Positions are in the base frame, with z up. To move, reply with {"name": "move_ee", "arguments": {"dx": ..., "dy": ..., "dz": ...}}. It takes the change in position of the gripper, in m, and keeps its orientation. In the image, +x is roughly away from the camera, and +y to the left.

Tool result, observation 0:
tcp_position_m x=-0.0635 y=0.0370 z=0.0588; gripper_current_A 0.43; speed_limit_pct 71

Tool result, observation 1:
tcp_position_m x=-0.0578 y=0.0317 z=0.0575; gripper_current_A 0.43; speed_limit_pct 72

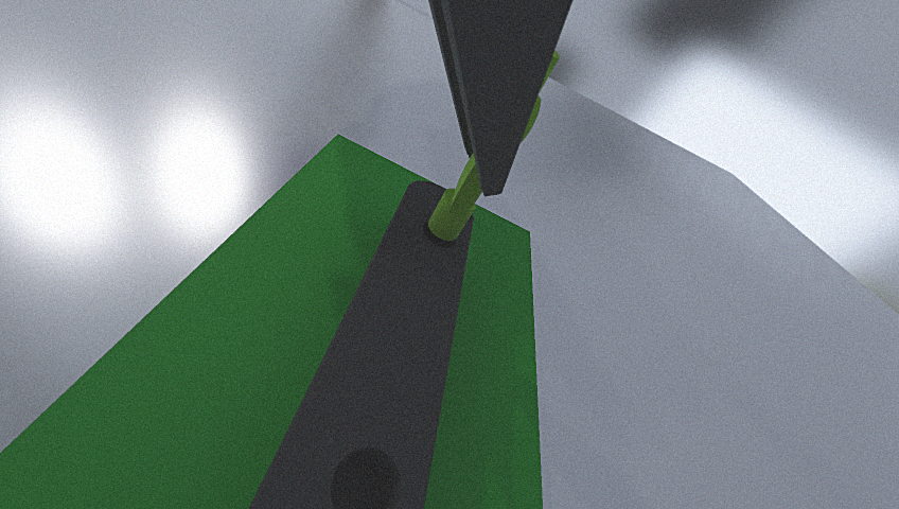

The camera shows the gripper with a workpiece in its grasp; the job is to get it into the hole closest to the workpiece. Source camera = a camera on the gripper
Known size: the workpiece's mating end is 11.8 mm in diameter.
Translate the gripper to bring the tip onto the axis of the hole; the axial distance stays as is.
{"name": "move_ee", "arguments": {"dx": -0.0001, "dy": 0.0000, "dz": 0.0000}}

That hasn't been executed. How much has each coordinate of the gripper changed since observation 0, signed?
x=0.0057 y=-0.0053 z=-0.0013

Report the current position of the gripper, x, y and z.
x=-0.0578 y=0.0317 z=0.0575
